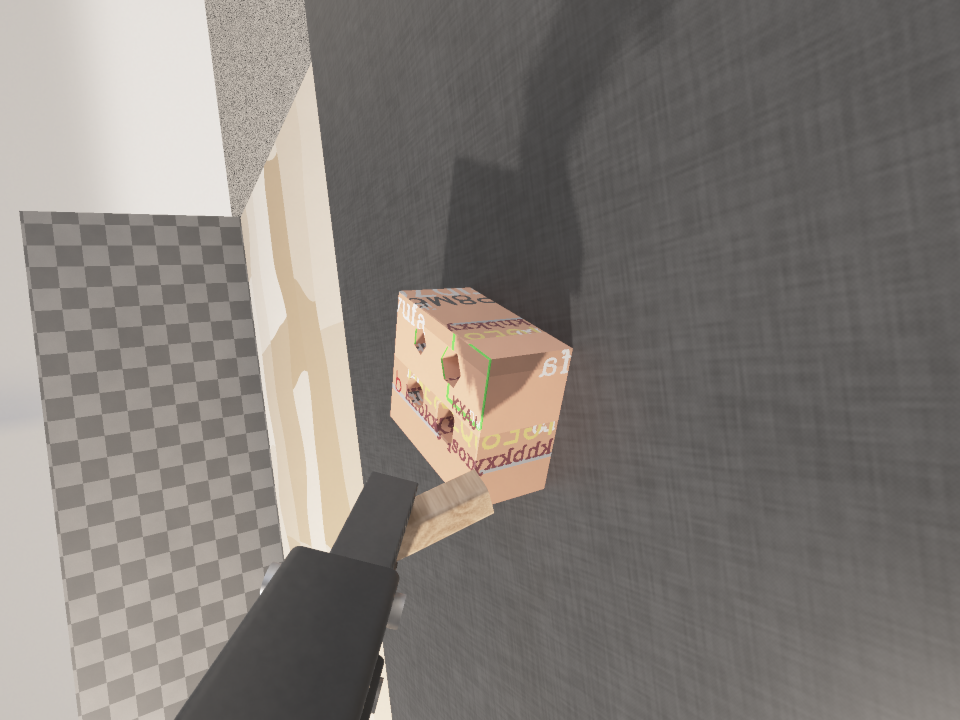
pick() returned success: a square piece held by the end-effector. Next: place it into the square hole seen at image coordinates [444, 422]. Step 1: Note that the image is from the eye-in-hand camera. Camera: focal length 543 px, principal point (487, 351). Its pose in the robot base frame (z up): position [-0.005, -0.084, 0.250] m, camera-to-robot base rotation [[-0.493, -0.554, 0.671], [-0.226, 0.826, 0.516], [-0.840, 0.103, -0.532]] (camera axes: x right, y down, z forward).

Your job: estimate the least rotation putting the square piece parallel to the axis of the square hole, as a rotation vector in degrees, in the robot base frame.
[21, -3, 0]
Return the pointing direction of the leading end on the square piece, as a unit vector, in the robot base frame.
[-0.06, -0.36, -0.93]
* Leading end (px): (483, 490)
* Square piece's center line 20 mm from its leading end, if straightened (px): (411, 511)
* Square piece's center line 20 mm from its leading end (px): (410, 526)
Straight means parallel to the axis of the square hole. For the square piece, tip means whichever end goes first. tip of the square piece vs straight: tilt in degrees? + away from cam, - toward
-18.6°
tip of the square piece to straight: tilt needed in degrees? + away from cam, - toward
+18.6°
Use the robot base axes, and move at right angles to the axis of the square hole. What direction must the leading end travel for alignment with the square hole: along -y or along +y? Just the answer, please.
+y
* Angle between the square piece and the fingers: 67.2°
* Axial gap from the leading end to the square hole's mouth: 5.7 mm
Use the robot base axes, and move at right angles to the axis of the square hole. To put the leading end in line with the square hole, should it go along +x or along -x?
+x
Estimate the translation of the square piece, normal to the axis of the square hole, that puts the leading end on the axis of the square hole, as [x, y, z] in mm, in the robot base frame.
[31.9, 5.6, 0.0]
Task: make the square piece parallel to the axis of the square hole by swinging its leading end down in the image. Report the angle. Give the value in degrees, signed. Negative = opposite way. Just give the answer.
+11.2
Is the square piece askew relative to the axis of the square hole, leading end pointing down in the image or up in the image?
Up
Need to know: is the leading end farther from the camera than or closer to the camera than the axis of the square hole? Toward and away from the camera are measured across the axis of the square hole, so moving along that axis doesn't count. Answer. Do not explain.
Closer
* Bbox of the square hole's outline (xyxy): [434, 399, 454, 446]
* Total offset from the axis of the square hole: 32.4 mm
